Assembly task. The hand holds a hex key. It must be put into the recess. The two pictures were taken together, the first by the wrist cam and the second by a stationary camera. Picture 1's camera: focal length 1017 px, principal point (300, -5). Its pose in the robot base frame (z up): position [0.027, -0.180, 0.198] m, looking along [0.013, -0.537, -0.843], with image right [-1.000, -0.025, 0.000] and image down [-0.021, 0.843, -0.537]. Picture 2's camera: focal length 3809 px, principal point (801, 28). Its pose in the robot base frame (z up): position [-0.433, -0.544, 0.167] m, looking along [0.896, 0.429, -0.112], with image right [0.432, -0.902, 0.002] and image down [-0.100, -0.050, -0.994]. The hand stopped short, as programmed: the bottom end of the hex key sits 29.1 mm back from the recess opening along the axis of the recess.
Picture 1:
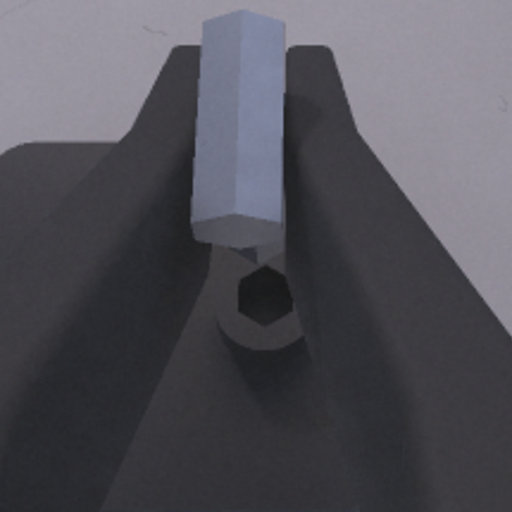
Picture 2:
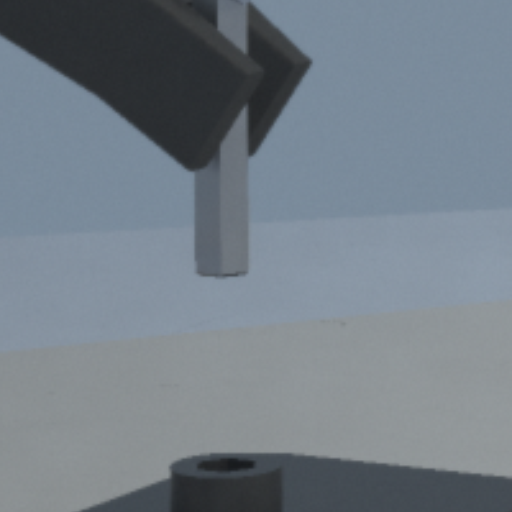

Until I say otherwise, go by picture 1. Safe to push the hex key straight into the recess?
Yes. It's lined up and straight, so guide it straight in.
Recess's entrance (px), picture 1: (265, 295)
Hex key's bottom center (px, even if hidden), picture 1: (258, 233)
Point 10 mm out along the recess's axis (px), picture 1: (263, 276)
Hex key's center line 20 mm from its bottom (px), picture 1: (253, 174)
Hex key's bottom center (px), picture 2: (222, 273)
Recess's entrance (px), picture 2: (226, 465)
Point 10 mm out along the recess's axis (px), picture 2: (225, 399)
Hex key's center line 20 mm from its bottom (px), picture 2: (220, 139)
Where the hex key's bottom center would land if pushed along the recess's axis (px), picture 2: (225, 464)
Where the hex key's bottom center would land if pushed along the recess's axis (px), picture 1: (265, 296)
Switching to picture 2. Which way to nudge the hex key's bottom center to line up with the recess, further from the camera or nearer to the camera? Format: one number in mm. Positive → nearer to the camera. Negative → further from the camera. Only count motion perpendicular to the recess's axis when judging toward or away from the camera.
+0.1
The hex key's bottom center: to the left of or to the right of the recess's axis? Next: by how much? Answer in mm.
0.1 mm left
